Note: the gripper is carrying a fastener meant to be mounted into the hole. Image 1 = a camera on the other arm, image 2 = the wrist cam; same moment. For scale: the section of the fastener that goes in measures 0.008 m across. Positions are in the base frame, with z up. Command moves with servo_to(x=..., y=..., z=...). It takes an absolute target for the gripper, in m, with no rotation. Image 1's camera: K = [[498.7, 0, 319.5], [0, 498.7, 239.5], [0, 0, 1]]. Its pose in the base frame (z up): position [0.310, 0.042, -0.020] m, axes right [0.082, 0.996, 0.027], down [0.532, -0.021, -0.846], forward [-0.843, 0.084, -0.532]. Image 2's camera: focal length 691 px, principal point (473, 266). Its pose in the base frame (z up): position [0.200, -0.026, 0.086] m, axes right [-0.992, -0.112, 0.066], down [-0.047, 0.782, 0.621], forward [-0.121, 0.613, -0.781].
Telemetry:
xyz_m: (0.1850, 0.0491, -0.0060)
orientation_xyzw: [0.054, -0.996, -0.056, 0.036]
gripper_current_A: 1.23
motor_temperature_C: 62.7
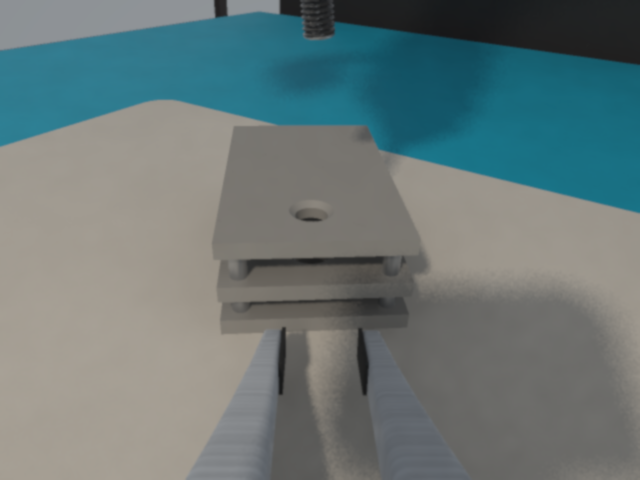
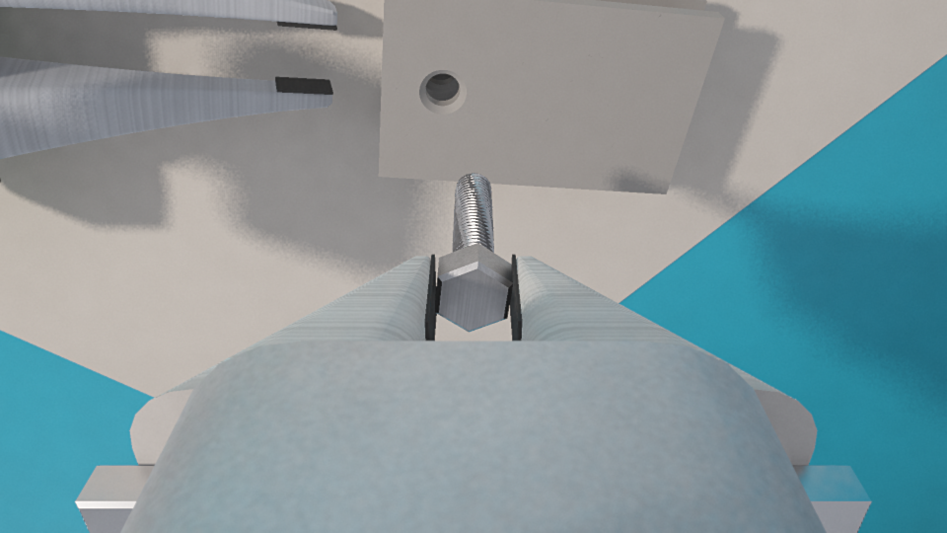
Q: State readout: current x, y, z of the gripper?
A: (0.1850, 0.0491, -0.0060)

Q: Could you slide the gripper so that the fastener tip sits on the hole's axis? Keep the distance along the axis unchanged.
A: servo_to(x=0.1903, y=0.0477, z=-0.0060)
